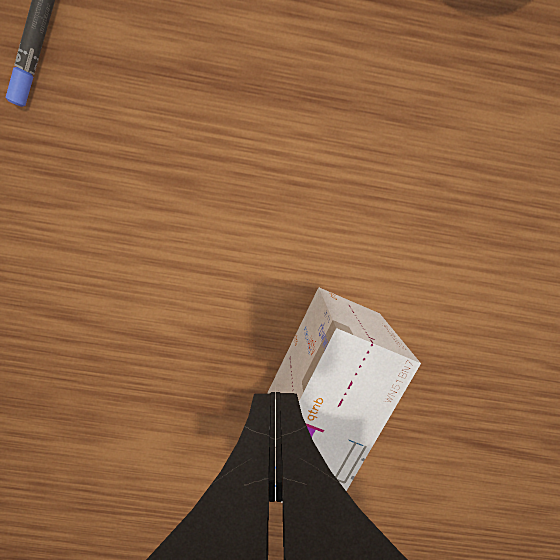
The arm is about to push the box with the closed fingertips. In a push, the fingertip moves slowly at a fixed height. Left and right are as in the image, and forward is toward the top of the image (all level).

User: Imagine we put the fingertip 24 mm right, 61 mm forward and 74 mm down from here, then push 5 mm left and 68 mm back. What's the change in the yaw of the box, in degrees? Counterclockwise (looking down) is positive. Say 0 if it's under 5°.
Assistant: 0
